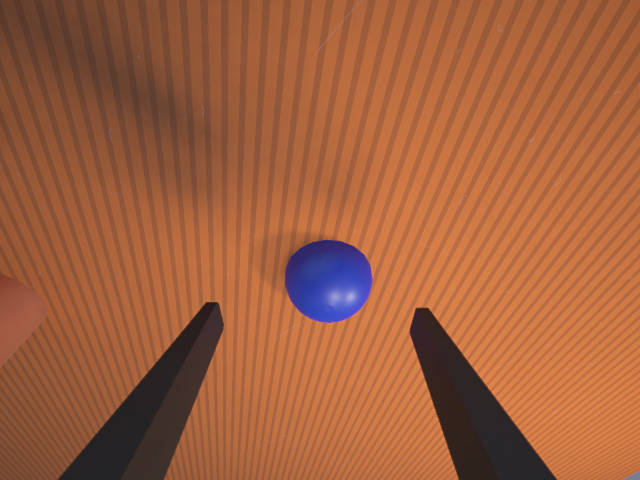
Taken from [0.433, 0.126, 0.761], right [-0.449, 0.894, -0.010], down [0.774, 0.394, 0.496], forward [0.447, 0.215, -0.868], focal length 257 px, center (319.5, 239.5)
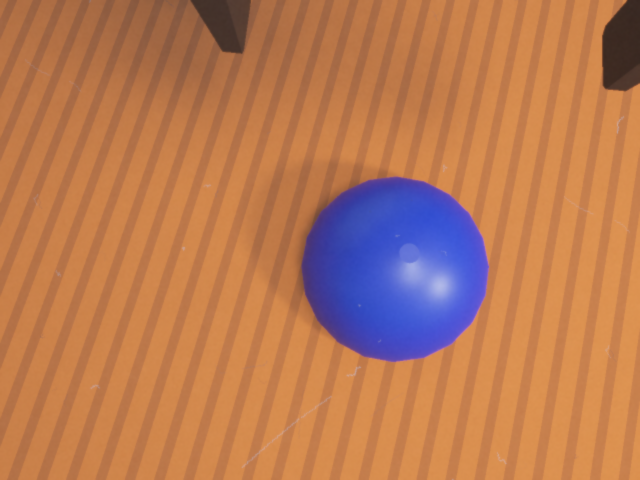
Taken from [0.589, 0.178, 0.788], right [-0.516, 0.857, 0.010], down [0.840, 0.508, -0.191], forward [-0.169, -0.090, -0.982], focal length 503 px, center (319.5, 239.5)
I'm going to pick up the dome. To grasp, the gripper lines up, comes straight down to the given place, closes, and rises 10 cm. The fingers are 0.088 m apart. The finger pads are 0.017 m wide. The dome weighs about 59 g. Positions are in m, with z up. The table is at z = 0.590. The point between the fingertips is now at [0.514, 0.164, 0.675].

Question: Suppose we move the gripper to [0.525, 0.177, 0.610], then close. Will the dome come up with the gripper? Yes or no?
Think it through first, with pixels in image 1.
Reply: Open fingertips: [265, 261] and [389, 264]
Their height above the table: 0.020 m
Way in: clear.
The fingers overlap it by 0.010 m from their tips.
They meet a corner or a slope.
That's too steep for friction to hold.
Answer: No

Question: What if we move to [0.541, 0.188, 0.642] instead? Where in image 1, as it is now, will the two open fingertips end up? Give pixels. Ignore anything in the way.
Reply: [264, 315] and [401, 319]
